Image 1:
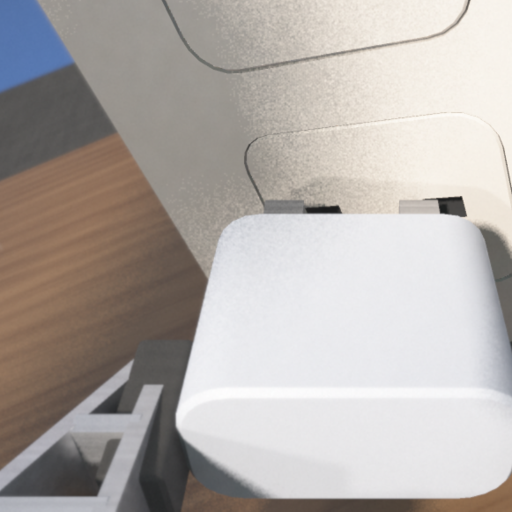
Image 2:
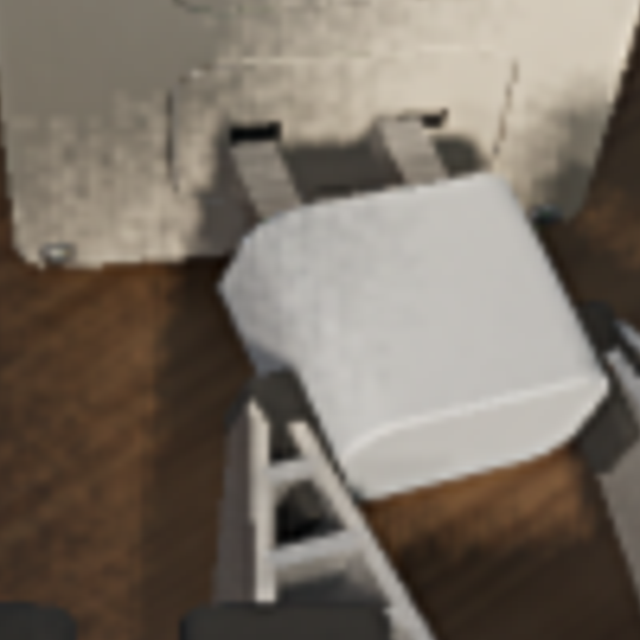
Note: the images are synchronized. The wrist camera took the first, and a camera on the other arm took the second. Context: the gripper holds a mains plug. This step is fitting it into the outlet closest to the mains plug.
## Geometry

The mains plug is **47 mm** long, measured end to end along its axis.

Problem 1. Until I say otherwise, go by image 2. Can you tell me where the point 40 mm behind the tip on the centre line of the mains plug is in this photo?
(443, 399)
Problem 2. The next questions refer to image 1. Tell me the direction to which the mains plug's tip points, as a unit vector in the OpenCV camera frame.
[0.00, -0.64, 0.77]
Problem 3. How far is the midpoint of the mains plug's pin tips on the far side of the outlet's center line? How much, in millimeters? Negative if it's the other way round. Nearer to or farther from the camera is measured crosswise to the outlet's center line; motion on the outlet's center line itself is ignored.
-2
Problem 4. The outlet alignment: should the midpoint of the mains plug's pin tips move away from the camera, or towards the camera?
away
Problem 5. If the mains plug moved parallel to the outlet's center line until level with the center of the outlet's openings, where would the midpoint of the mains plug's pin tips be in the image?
(357, 193)
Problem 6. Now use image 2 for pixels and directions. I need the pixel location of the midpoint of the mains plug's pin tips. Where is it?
(319, 137)
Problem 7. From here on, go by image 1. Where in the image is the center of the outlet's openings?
(383, 212)
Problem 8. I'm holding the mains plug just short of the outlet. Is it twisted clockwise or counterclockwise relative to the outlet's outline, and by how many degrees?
Clockwise, 17 degrees.
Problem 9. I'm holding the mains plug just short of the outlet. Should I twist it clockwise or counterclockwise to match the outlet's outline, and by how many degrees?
Counterclockwise, 17 degrees.
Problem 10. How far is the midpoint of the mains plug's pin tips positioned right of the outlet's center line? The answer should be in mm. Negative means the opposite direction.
-5
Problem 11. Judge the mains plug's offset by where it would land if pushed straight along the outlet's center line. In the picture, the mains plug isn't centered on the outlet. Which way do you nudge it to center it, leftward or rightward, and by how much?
Rightward, 5 mm
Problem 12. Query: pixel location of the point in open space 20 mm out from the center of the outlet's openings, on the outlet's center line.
(352, 296)
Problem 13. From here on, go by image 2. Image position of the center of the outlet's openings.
(339, 126)
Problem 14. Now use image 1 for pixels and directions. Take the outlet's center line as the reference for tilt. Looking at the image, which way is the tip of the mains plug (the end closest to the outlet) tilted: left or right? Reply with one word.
left
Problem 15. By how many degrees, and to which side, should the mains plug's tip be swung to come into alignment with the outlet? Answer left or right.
13 degrees, right
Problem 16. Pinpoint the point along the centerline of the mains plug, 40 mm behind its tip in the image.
(351, 404)
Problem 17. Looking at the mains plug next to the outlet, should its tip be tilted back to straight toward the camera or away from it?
Its tip should be tilted back toward the camera.
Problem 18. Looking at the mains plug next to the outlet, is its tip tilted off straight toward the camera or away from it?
Its tip is tilted off away from the camera.
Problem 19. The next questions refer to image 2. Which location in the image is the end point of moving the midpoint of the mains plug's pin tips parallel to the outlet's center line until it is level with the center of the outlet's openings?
(315, 111)
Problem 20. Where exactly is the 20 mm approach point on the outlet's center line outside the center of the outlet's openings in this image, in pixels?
(357, 260)
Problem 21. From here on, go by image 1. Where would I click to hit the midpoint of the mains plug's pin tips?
(351, 208)
